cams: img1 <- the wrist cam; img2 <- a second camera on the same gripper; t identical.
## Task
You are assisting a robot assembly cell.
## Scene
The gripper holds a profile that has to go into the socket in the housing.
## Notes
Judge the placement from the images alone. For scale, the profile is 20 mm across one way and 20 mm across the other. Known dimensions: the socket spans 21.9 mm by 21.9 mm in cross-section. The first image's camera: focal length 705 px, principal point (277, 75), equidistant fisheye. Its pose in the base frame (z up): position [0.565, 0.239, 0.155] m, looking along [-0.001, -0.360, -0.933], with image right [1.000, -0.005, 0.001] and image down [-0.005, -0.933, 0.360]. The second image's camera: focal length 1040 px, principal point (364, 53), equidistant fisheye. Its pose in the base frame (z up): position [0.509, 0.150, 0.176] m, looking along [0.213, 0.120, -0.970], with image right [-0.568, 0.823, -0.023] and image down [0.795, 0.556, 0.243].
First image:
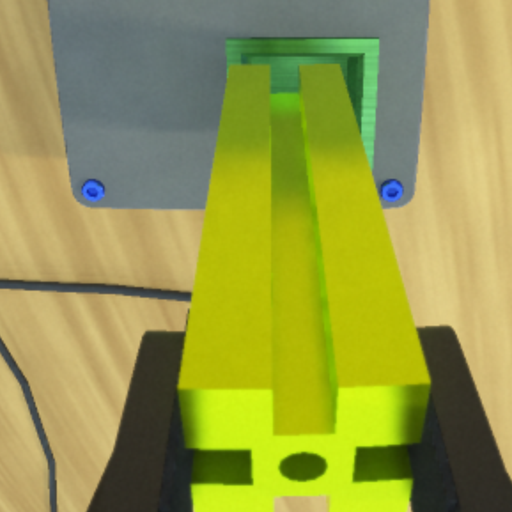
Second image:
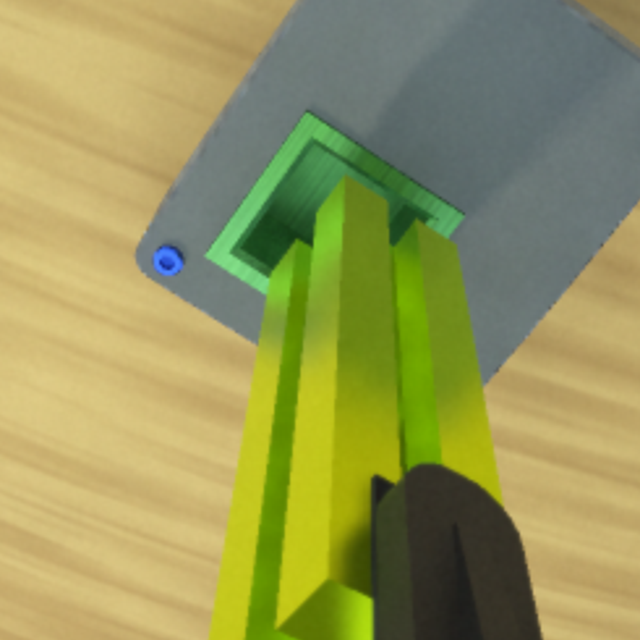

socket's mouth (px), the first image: (302, 110)
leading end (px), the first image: (284, 115)
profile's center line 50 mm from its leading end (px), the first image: (292, 270)
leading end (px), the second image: (362, 260)
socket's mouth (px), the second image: (332, 237)
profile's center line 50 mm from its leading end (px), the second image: (362, 470)
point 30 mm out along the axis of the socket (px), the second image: (321, 329)
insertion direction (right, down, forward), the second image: [0.02, -0.24, 0.97]
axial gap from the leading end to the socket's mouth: 10 mm
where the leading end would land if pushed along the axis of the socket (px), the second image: (364, 231)
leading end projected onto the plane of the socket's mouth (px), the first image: (284, 93)
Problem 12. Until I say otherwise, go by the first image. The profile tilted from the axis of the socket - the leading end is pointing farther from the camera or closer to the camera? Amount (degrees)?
farther, 2 deg
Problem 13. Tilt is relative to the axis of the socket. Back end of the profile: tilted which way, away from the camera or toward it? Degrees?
Toward the camera, 2°
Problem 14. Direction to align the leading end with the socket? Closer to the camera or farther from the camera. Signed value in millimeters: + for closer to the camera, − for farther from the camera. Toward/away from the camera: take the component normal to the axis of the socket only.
-4
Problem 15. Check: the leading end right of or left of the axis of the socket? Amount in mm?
left, 3 mm
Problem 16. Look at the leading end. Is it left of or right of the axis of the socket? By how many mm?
left, 3 mm
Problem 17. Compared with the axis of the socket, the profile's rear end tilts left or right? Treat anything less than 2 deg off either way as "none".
none
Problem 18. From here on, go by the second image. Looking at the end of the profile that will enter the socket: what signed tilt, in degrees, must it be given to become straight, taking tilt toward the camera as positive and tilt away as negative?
-2°
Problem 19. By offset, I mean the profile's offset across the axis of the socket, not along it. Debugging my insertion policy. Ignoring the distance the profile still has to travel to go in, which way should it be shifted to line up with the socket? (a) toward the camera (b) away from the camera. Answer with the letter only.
b
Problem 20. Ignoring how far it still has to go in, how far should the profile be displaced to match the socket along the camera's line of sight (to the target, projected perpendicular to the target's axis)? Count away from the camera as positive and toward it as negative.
+1 mm
